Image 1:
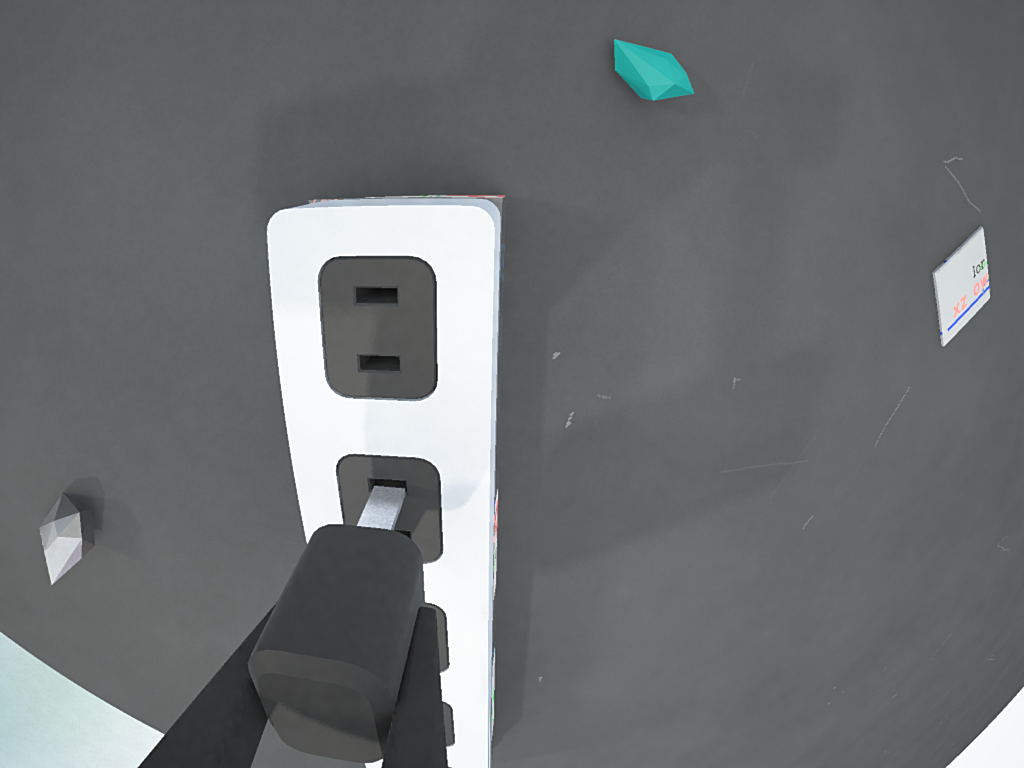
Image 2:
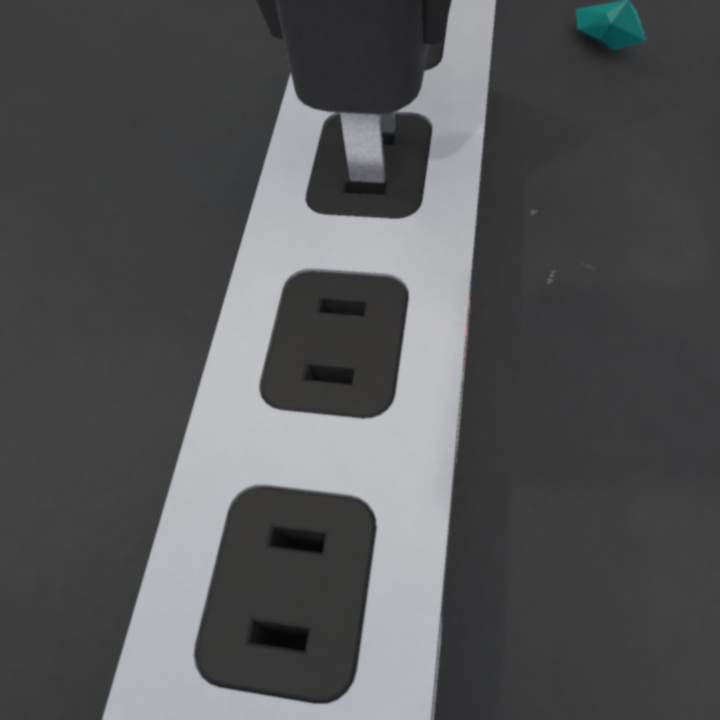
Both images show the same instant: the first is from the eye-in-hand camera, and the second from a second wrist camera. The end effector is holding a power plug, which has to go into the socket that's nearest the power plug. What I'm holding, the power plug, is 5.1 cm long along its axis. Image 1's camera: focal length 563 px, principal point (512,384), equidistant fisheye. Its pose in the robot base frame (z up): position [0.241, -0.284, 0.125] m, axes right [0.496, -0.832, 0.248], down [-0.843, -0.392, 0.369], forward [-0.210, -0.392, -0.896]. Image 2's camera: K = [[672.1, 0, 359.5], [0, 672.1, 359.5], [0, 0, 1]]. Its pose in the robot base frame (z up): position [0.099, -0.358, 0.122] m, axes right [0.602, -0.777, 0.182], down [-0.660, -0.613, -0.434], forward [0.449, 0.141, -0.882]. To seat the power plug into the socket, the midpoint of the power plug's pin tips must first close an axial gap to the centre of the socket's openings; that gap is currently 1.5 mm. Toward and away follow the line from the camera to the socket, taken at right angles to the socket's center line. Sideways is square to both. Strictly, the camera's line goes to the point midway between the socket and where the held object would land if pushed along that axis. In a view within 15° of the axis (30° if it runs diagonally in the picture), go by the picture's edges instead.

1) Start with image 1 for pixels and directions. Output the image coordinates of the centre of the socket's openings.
(390,512)
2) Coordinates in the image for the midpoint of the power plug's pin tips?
(391,515)
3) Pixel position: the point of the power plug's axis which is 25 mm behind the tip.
(362,597)
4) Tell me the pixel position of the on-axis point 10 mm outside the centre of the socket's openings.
(379,541)
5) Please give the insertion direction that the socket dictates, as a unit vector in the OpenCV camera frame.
[0.03, -0.37, 0.93]
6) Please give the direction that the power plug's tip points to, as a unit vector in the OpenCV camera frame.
[0.03, -0.37, 0.93]
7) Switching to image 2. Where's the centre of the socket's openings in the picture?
(370,161)
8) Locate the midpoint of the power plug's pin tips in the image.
(373,154)
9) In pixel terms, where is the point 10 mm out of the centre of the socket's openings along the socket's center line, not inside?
(365,119)
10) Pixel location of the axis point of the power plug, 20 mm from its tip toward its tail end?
(364,62)
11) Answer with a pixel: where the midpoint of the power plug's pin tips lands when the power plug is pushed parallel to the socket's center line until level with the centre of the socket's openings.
(374,160)
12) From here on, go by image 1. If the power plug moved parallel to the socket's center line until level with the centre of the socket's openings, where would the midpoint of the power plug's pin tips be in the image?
(393,511)
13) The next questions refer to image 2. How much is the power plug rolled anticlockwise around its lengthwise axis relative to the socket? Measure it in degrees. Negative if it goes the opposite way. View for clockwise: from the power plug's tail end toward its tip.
-1
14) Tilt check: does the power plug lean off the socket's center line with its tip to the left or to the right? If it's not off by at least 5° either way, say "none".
none
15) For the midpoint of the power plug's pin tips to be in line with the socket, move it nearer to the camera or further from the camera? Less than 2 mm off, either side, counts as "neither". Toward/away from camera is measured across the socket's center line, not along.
neither
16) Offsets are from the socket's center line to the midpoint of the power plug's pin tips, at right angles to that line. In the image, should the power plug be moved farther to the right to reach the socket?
No
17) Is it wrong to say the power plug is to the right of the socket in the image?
No
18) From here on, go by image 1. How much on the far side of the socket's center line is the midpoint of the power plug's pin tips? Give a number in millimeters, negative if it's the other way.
-0.5
